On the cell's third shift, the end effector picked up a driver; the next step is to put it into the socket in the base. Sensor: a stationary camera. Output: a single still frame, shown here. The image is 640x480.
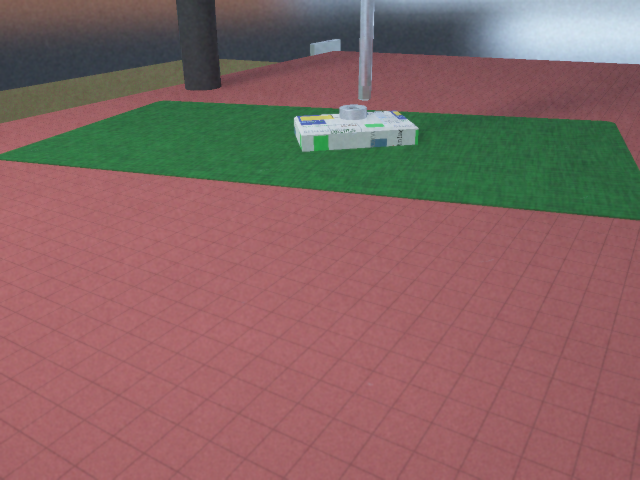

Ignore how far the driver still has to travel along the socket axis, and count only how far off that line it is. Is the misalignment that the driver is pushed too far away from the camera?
No
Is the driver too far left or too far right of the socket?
right
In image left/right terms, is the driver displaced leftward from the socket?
No
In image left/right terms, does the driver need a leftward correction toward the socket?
Yes
